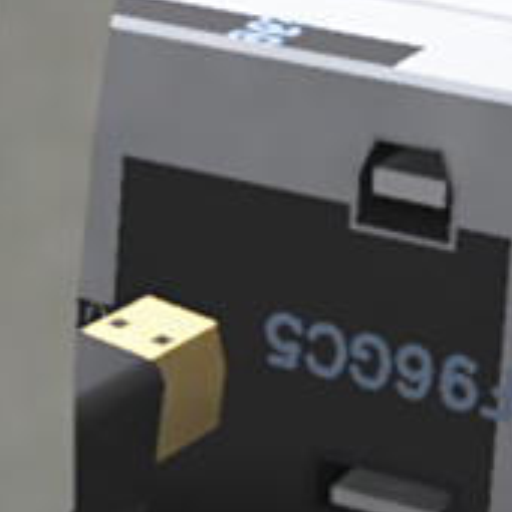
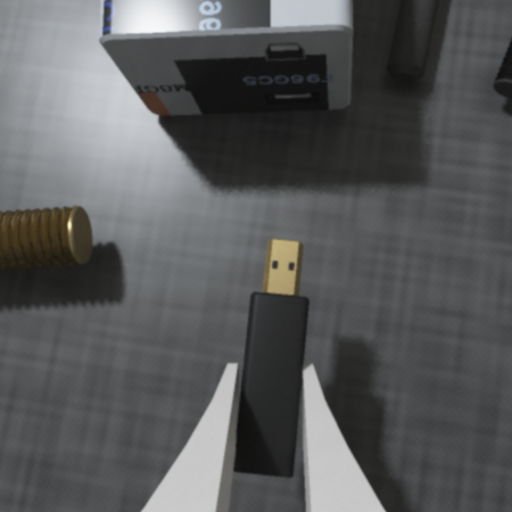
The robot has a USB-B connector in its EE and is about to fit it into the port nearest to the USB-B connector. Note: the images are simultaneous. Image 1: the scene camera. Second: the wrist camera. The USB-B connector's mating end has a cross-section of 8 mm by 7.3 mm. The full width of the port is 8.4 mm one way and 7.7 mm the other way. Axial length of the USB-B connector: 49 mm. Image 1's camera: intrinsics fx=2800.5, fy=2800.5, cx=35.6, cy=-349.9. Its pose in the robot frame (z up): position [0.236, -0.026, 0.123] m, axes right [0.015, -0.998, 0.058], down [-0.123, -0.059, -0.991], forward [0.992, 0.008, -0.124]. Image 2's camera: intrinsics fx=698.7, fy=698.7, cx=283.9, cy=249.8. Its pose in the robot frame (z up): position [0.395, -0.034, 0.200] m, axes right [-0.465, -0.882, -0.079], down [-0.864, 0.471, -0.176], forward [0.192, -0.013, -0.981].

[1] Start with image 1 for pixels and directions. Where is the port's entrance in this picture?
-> (405, 189)
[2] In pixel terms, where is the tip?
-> (177, 357)
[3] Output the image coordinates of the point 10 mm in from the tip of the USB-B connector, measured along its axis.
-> (99, 400)
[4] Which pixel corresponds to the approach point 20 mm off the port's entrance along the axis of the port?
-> (313, 253)
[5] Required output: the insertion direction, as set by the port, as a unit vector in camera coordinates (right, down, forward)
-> [0.47, -0.08, 0.88]
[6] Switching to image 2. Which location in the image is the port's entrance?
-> (284, 51)
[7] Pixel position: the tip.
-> (285, 242)
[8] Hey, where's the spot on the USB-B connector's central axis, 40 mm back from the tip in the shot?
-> (267, 428)
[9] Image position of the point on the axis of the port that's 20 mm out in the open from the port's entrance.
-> (285, 134)
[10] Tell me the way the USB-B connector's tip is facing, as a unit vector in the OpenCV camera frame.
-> [0.10, -0.98, 0.16]
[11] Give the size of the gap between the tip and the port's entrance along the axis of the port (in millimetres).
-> 45 mm
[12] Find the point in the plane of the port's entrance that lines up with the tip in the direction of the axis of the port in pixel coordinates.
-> (284, 52)
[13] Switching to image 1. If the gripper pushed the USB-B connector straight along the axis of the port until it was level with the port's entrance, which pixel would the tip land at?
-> (405, 197)
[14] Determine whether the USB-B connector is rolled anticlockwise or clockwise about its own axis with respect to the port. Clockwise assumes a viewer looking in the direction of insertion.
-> clockwise
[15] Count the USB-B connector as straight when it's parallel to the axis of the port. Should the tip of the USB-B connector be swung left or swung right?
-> It should be swung left.
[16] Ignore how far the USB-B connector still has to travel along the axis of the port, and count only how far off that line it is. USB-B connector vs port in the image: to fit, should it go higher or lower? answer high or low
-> high
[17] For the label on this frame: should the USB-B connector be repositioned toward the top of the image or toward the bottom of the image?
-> Top
